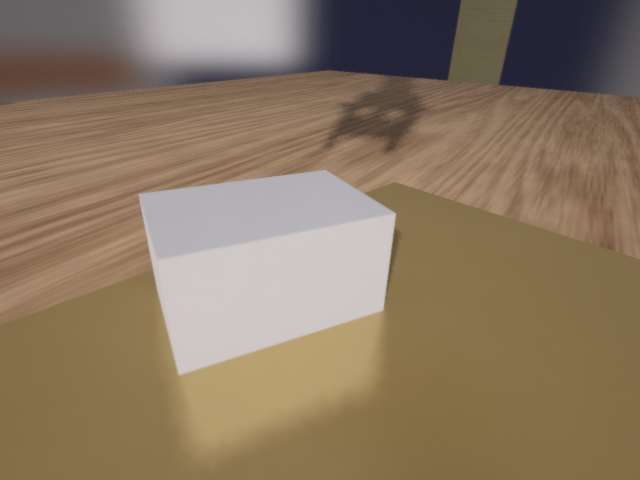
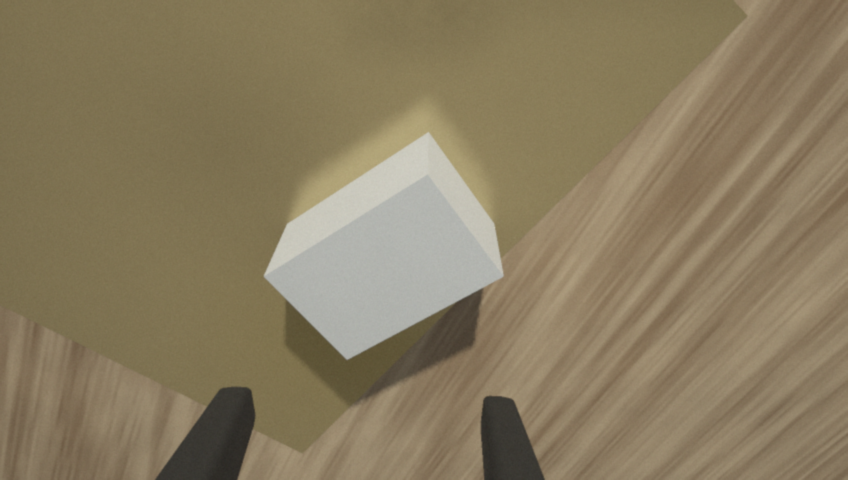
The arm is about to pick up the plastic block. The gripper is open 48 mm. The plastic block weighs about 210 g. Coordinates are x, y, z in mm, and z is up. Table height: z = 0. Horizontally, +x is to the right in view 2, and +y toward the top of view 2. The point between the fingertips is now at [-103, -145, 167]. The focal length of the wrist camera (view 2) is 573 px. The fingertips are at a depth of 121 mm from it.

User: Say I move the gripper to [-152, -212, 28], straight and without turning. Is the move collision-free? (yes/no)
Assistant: no
